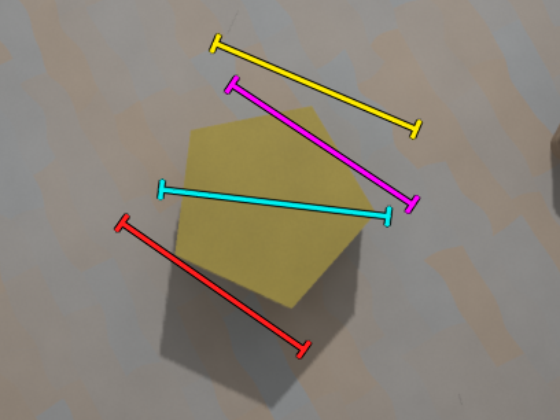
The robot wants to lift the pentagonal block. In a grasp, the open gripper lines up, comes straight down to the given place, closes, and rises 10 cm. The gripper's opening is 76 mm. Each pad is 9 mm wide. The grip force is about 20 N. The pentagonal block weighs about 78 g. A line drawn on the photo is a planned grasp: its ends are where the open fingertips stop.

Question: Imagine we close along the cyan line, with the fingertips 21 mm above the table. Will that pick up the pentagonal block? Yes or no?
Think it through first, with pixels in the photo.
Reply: Open fingertips: [161, 189] and [388, 216]
Way in: clear.
The fingers overlap it by 9 mm from their tips.
Width at the pads: 62 mm
Once gripped, the pads press on it head-on.
Weight: about 78 g
Center of mass: [267, 206], 3 mm horizontally from the middle of where it's gripped
The pads can hold that.
Answer: Yes
